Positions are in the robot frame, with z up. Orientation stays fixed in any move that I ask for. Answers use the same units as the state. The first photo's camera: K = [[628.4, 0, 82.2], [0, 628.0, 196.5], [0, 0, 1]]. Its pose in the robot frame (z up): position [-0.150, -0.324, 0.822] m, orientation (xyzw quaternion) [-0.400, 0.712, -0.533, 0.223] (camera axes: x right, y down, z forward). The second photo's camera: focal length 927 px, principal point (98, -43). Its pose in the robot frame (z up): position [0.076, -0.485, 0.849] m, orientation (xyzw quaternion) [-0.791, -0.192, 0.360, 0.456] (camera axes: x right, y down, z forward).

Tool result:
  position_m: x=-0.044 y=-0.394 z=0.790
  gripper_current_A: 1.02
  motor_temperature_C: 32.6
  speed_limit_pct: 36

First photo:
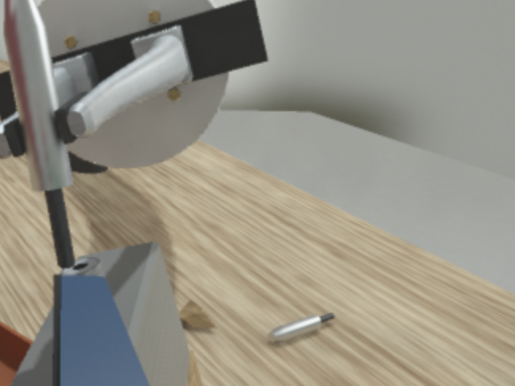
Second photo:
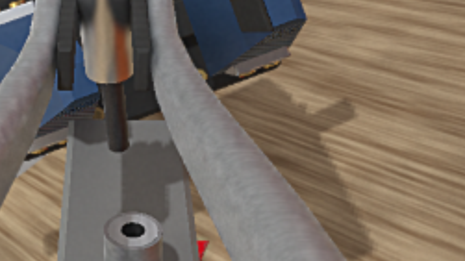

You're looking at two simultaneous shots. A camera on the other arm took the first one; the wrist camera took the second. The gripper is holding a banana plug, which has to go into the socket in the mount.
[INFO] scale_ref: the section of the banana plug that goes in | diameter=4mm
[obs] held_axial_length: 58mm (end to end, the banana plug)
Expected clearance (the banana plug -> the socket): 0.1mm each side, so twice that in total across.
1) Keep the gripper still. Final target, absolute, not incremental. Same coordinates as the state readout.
x=-0.044 y=-0.394 z=0.790
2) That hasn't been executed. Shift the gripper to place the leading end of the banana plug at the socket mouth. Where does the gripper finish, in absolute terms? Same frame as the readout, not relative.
x=-0.034 y=-0.406 z=0.783
